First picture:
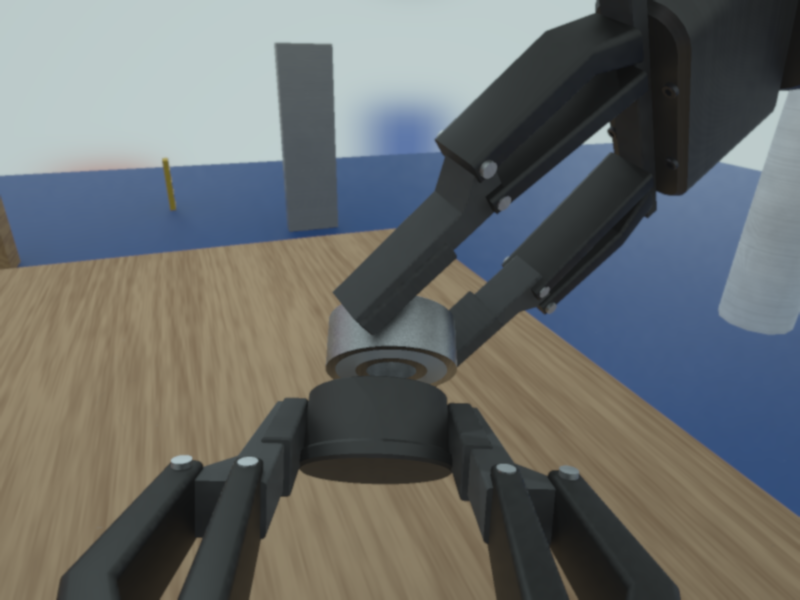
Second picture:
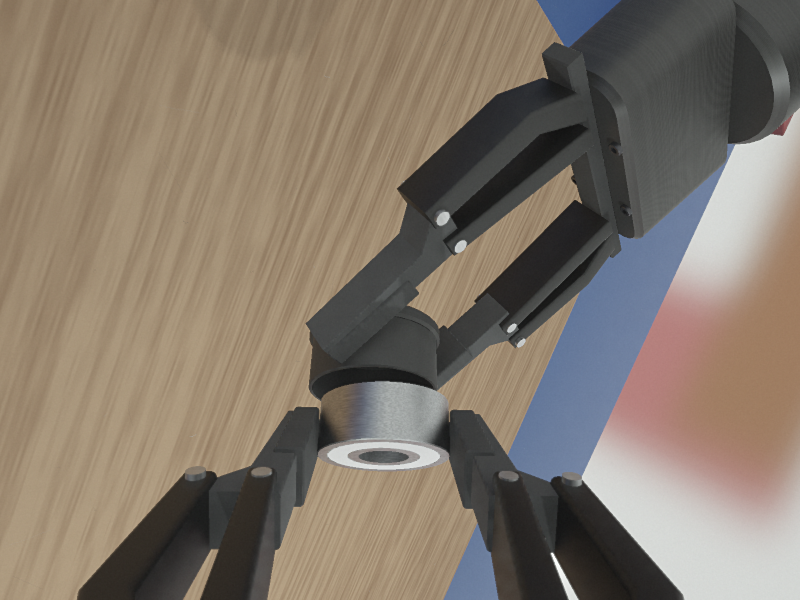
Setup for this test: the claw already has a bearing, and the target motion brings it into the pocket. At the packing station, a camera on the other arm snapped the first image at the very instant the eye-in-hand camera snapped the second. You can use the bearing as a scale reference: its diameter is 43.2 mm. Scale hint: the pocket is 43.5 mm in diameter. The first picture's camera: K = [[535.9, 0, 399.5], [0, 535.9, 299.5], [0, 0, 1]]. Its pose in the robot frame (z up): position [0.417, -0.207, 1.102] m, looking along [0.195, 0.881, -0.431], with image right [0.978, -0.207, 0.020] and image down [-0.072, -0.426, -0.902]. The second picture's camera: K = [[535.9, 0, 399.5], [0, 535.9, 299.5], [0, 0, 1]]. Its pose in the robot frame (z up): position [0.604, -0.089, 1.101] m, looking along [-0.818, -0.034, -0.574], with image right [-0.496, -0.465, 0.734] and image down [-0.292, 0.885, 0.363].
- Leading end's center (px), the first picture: (391, 371)
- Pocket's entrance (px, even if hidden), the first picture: (378, 398)
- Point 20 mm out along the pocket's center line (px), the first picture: (380, 343)
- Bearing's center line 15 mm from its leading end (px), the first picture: (391, 329)
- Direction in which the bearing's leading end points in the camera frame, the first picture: [0.00, 0.88, -0.47]
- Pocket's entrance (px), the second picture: (373, 391)
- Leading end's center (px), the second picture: (384, 404)
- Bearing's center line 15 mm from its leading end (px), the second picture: (383, 448)
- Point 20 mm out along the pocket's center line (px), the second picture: (371, 447)
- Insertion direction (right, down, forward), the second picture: [0.00, -0.86, 0.51]
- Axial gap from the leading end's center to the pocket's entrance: 7.2 mm
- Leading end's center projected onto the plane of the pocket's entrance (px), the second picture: (385, 384)
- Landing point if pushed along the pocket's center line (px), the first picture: (390, 392)
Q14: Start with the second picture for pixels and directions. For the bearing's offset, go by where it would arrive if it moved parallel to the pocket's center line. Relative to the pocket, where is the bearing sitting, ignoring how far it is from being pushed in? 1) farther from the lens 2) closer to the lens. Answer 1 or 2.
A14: 2
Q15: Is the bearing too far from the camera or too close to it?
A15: Too close to the camera, by 6.6 mm.
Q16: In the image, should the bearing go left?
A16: Yes
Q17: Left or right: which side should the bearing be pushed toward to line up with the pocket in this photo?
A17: left
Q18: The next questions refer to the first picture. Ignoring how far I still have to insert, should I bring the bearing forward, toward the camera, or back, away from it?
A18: I should bring it back.
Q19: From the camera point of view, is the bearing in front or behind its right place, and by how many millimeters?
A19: In front, 6.7 mm
